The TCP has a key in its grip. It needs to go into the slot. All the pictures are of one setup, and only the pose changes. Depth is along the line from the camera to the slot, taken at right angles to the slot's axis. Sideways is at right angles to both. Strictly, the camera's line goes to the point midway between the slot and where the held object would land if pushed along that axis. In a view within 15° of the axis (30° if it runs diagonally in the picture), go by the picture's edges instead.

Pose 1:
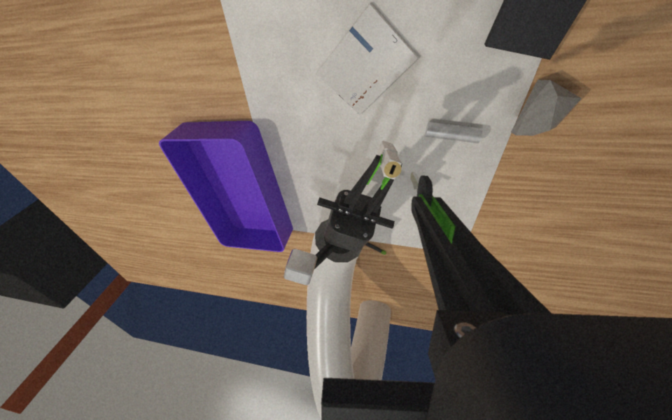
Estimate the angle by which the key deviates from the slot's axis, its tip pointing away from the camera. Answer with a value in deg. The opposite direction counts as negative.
+1
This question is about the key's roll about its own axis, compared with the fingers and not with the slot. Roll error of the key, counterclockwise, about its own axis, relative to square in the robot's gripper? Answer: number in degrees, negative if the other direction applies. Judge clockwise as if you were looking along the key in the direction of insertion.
0
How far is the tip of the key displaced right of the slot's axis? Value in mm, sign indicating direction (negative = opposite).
+10.4
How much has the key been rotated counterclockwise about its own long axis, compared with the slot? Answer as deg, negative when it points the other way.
+17
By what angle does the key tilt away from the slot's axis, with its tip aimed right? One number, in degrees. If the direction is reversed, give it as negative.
+1
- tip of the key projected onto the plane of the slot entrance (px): (407, 167)

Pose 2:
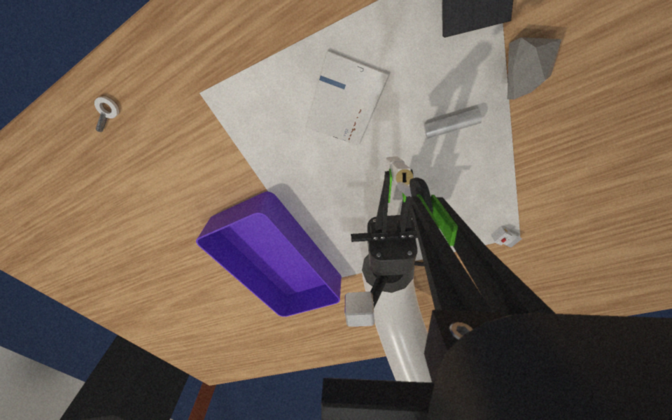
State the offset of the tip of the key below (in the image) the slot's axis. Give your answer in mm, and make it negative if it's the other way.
+3.1
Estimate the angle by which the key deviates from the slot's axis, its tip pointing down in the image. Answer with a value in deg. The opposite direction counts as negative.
+3
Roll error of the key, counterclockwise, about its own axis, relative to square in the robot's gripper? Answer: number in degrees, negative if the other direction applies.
+16
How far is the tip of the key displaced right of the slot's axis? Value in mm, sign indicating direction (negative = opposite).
-6.6
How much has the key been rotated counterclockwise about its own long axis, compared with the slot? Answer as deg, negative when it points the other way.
+9
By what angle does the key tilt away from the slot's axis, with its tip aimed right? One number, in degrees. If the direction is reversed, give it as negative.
-7
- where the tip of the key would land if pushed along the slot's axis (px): (395, 181)
